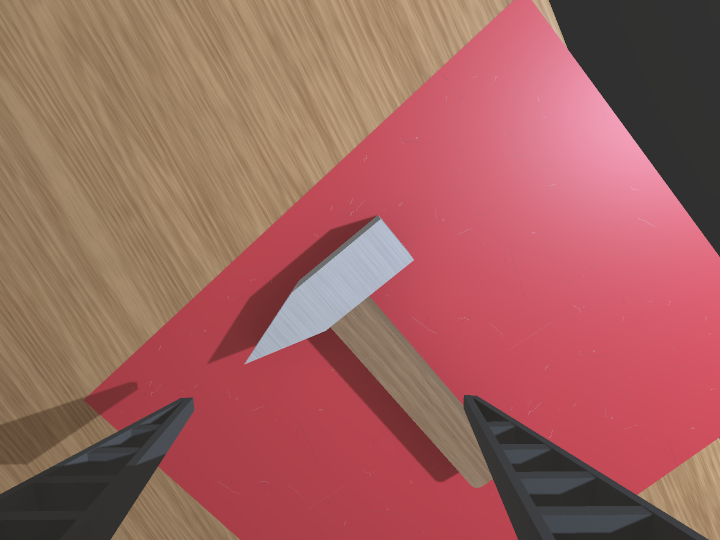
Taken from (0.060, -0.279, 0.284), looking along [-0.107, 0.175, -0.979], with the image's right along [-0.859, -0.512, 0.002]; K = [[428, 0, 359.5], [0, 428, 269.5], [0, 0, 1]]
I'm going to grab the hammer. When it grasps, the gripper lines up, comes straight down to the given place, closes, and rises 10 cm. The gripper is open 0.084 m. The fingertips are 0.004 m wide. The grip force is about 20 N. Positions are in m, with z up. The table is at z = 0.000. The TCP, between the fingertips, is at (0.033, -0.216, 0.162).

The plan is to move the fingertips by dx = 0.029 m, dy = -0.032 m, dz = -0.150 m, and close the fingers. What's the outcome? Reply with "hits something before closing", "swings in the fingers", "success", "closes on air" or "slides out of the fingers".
slides out of the fingers

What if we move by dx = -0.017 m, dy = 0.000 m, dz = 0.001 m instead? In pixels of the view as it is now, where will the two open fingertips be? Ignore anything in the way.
(242, 431) and (510, 428)

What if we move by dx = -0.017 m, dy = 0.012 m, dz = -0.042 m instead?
(255, 394) and (457, 392)

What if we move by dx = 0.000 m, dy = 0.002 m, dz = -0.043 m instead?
(231, 353) and (436, 351)

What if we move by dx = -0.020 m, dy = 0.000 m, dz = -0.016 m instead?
(262, 406) and (499, 404)

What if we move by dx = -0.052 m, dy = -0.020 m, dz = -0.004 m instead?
(368, 422) and (626, 420)

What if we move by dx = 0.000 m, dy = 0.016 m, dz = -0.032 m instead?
(206, 394) and (420, 392)

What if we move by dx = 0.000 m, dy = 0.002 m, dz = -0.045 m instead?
(232, 351) and (434, 350)
